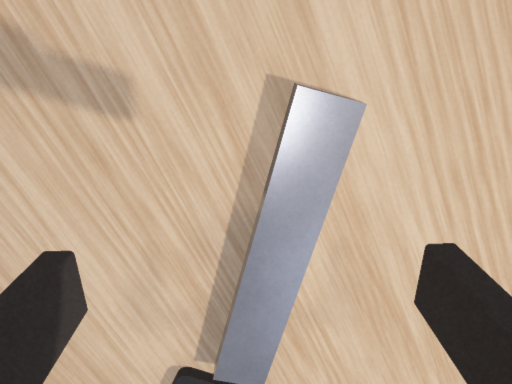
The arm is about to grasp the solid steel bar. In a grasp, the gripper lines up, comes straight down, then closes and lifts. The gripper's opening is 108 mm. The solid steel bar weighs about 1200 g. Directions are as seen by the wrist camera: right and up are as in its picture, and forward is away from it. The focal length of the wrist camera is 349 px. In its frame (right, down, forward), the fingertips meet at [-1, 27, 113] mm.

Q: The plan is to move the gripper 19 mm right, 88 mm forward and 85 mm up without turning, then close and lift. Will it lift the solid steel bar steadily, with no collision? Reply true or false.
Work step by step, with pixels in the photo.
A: Open fingertips: [192, 93] and [379, 90]
Their height above the table: 8 mm
Way in: clear.
The fingers overlap it by 8 mm from their tips.
Width at the pads: 42 mm
Once gripped, the pads press on it about 5° from head-on.
Weight: about 1200 g
Center of mass: [276, 258], 111 mm horizontally from the middle of where it's gripped
That's more twist than the pads can resist.
Answer: false

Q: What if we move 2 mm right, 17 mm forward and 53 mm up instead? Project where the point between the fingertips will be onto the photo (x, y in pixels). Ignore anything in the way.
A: [258, 123]

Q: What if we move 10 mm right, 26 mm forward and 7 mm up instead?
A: [276, 244]

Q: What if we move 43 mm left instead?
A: [119, 276]

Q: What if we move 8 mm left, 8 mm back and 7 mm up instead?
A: [223, 259]
